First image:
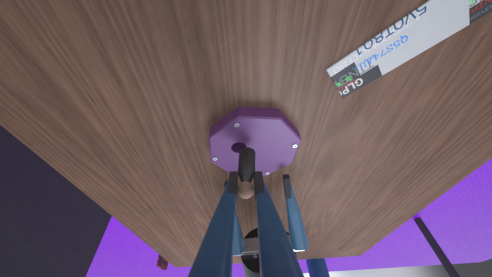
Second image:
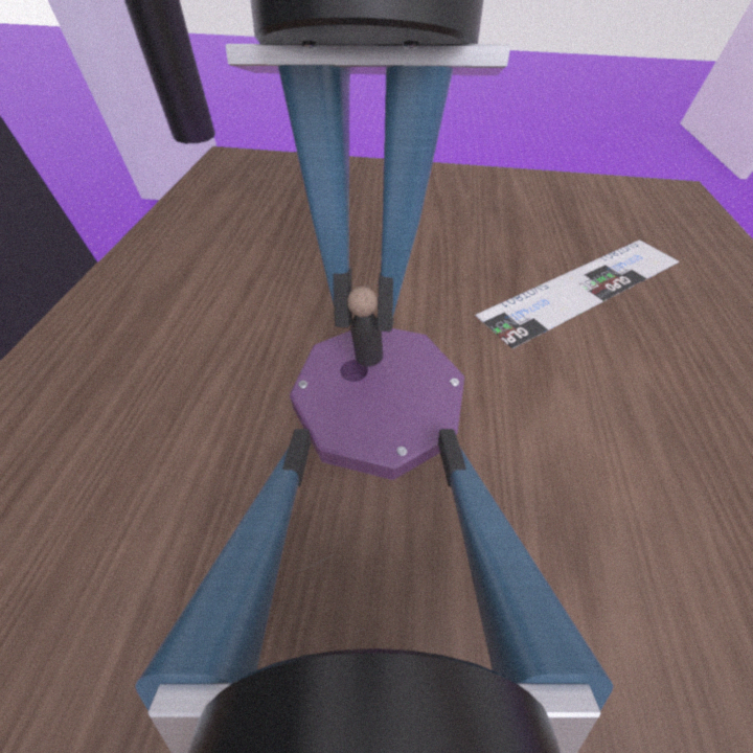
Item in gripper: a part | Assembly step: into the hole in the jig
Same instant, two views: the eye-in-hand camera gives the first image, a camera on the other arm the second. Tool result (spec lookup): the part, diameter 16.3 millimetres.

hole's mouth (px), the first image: [238, 147]
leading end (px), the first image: [247, 152]
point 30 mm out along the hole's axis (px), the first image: [239, 171]
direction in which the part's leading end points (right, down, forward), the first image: [0.04, -0.73, 0.68]
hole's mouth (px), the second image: [354, 370]
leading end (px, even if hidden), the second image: [369, 356]
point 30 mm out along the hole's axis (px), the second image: [352, 335]
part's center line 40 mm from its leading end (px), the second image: [362, 304]
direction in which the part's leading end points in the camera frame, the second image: [0.07, 0.61, 0.79]
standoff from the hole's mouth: 10.0 mm
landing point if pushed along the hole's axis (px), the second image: [369, 366]
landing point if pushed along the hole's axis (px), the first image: [246, 144]

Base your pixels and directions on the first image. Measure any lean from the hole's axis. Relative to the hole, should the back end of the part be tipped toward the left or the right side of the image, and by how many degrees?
Toward the right side, 4.9 degrees

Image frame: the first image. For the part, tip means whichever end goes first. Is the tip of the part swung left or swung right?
It's swung right.

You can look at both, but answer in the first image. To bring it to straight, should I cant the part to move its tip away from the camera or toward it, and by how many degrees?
Tip away from the camera, 1.7°

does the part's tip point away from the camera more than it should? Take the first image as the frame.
no

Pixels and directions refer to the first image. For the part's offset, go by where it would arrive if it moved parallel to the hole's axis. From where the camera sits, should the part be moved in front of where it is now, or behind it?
behind

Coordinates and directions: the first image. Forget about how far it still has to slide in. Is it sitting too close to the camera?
Yes

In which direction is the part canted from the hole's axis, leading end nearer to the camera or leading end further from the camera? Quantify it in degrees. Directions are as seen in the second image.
further, 0.9 deg
